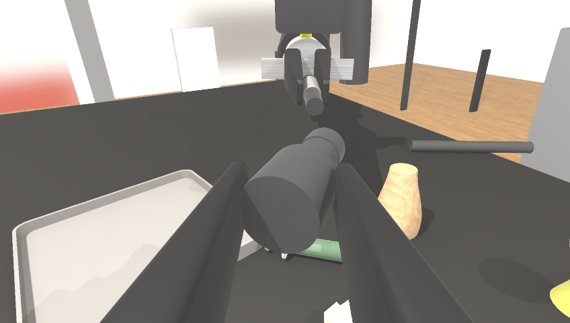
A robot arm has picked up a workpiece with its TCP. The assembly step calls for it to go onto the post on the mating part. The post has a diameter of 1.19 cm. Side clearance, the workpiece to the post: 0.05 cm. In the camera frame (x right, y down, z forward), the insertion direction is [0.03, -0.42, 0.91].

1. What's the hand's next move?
Tilt the workpiece's tail end 18° right and 6° to the far side, pivoting on its leading end. Shift the workpiece 2 mm to the far side. Then push it straight on.
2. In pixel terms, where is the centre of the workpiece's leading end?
(325, 146)
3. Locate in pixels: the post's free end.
(314, 106)
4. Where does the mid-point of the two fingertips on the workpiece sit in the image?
(291, 184)
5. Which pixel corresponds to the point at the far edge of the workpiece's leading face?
(328, 165)
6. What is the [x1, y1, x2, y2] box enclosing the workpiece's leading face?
[305, 127, 345, 165]
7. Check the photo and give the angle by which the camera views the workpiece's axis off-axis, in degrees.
25°
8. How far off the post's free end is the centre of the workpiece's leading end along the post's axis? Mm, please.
73 mm
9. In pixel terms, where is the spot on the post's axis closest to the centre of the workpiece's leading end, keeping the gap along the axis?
(325, 151)
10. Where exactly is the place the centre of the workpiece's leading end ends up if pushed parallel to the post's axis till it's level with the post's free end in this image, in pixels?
(314, 103)
